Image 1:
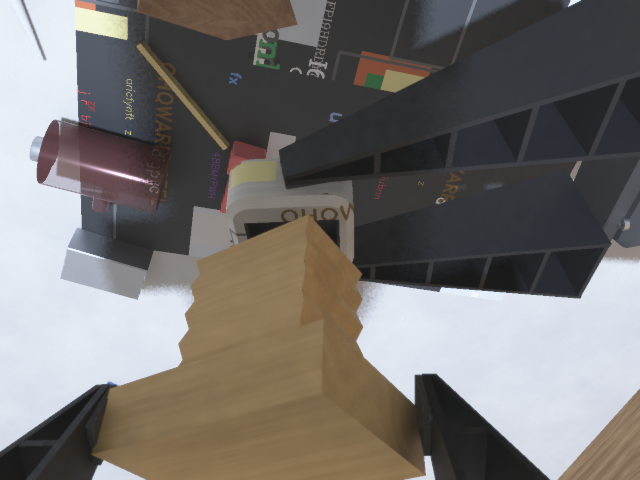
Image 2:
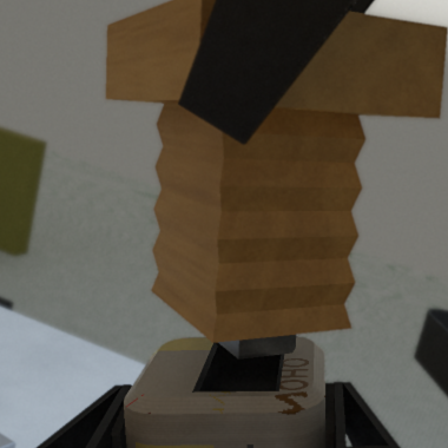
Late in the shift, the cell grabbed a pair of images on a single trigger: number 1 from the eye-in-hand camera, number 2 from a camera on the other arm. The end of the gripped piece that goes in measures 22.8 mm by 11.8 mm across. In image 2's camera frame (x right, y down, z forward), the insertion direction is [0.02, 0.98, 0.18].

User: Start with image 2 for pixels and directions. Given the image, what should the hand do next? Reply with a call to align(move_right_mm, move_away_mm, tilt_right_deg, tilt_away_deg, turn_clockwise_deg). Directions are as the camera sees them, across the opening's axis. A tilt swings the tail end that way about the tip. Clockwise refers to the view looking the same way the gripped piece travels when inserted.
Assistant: align(-0.1, -3.5, -5, -2, 29)
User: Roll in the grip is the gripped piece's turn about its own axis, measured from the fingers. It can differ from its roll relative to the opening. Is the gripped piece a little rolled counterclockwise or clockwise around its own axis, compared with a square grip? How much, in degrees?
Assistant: 29.1° counterclockwise
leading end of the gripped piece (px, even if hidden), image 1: [281, 250]
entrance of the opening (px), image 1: [293, 238]
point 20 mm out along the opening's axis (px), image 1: [292, 297]
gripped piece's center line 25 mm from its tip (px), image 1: [274, 323]
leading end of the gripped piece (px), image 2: [243, 339]
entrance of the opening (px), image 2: [243, 363]
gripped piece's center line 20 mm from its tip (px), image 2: [248, 241]
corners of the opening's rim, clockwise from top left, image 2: [217, 342], [282, 341], [274, 389], [197, 390]
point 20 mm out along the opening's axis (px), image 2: [240, 265]
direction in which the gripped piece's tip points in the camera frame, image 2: [-0.06, 0.99, 0.14]
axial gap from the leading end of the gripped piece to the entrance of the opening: 3.9 mm
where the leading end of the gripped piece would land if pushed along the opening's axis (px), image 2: [244, 357]
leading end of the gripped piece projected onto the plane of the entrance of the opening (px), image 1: [281, 239]
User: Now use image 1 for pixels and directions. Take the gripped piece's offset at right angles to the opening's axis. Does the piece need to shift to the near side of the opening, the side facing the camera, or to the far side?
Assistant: near
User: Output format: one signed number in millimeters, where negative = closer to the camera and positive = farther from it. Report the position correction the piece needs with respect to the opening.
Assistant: -0.7
